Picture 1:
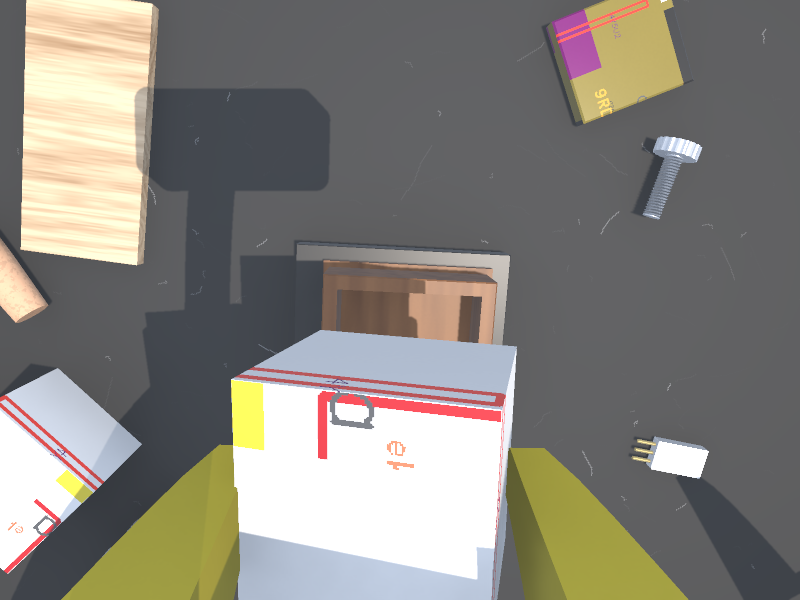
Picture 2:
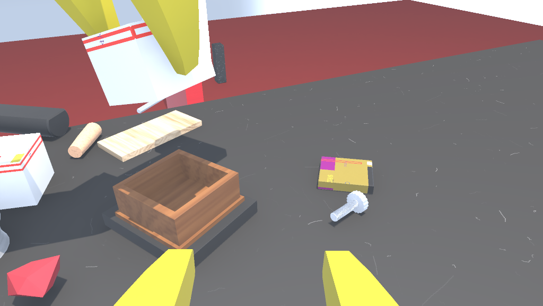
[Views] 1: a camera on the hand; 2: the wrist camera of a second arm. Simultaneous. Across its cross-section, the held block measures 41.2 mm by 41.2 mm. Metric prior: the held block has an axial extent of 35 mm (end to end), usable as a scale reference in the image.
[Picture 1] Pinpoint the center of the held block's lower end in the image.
(411, 432)
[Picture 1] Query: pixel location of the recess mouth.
(405, 363)
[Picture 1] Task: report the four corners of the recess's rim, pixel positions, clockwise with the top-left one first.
(337, 289), (482, 296), (471, 432), (332, 427)
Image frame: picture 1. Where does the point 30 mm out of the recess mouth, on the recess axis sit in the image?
(409, 396)
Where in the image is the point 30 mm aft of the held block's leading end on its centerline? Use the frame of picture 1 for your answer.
(367, 505)
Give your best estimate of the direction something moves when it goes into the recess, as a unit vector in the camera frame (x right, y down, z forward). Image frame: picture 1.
[-0.02, -0.18, 0.98]
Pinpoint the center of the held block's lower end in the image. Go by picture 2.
(163, 90)
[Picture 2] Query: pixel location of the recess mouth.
(176, 179)
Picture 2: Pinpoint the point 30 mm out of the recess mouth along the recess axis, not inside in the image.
(169, 135)
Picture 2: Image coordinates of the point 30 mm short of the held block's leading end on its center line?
(143, 33)
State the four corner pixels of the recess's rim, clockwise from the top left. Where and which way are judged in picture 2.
(123, 184), (178, 153), (228, 173), (174, 211)
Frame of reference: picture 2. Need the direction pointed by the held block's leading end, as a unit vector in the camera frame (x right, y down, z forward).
[0.25, 0.90, 0.35]
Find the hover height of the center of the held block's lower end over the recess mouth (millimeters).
56.3 mm
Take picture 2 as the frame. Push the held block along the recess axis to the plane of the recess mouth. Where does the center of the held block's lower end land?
(177, 177)
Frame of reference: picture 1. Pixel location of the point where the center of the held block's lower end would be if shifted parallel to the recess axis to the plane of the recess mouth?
(404, 358)
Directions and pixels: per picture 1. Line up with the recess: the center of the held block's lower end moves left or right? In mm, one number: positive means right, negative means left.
0.4
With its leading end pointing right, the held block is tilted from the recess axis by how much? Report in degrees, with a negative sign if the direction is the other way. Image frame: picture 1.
16
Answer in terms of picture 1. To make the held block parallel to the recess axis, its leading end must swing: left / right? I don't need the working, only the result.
Left
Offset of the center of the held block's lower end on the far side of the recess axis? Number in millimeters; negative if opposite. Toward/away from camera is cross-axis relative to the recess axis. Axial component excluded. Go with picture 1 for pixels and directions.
-1.6
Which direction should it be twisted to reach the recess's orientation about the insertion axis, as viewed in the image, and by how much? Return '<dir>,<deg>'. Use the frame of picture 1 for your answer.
clockwise,2
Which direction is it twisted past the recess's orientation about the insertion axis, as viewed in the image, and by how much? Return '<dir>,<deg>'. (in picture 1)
counterclockwise,2
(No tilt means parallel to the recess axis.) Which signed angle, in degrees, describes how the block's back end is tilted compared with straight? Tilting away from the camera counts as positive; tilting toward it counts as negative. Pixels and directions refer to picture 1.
-2°
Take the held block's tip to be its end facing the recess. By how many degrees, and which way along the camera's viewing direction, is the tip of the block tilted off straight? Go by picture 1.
2° away from the camera
